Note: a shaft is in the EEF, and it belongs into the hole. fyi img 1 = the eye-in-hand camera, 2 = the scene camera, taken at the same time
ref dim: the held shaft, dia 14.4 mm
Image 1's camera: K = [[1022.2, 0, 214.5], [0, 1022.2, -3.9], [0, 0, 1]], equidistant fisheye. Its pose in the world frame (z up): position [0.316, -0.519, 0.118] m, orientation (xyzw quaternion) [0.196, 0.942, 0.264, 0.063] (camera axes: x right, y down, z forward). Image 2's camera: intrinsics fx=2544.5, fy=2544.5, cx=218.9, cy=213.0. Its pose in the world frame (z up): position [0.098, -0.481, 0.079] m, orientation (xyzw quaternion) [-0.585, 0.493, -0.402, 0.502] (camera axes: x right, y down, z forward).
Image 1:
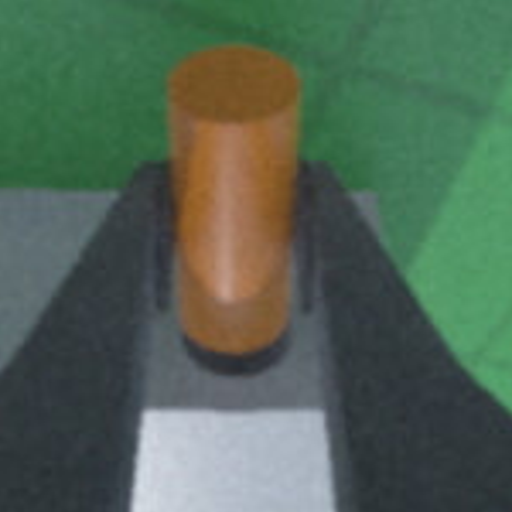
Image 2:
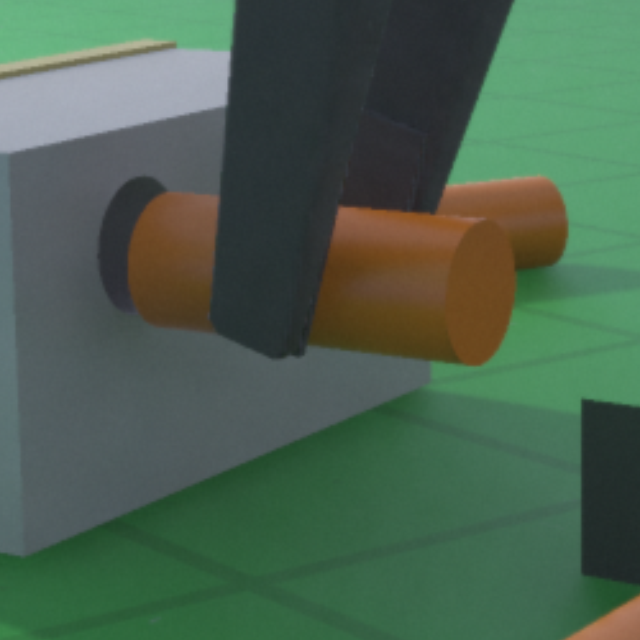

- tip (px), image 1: (234, 310)
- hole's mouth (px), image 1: (236, 334)
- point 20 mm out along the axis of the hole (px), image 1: (237, 228)
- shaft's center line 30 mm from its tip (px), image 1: (234, 135)
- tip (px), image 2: (167, 260)
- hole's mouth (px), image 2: (139, 245)
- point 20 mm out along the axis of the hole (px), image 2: (299, 261)
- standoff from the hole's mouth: 3.3 mm
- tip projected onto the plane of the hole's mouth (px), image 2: (142, 257)
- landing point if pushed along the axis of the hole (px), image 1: (233, 326)
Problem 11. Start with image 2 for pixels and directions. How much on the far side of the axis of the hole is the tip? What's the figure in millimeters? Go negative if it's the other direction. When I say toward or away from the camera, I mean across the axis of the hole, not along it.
+0.7
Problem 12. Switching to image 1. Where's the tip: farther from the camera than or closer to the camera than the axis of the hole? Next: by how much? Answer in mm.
farther, 1.3 mm
